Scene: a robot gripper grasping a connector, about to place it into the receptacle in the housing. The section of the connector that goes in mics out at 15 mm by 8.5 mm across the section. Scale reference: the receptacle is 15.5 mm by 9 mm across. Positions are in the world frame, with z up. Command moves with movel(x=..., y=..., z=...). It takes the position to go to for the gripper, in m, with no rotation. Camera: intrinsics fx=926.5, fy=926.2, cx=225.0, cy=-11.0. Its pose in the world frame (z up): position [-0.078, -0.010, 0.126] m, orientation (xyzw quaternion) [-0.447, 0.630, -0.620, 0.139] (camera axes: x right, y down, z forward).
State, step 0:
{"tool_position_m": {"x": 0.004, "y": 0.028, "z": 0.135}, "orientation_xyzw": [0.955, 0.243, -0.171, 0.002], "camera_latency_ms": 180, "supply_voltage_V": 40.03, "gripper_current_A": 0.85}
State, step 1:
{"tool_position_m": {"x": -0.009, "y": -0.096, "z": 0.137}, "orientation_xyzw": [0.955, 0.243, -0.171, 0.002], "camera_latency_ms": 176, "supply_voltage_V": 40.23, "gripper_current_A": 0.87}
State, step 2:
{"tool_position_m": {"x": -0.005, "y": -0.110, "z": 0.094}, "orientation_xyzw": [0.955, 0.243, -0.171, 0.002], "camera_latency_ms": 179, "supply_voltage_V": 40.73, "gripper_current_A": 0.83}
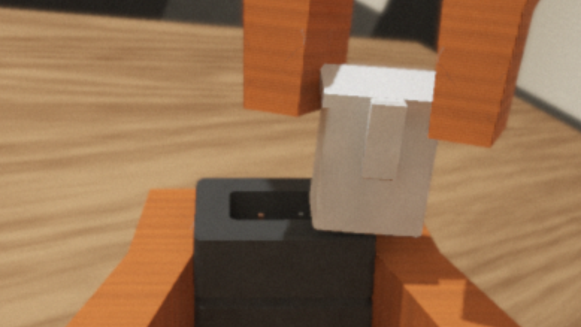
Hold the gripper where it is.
movel(x=-0.005, y=-0.110, z=0.094)
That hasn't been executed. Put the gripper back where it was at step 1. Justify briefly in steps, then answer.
Now at {"x": -0.005, "y": -0.110, "z": 0.094}
Move by {"x": -0.004, "y": 0.014, "z": 0.043}
x: -0.005 - 0.004 = -0.009
y: -0.110 + 0.014 = -0.096
z: 0.094 + 0.043 = 0.137
Answer: movel(x=-0.009, y=-0.096, z=0.137)
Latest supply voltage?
40.73 V
